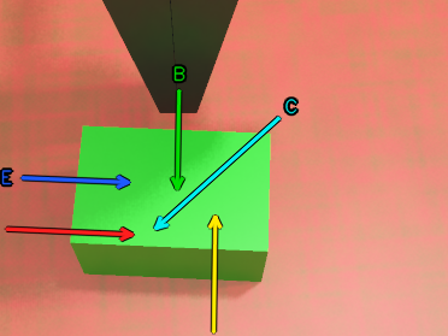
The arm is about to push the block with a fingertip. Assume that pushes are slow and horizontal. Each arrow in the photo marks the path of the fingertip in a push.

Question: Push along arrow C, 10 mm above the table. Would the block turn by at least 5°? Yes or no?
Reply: Yes
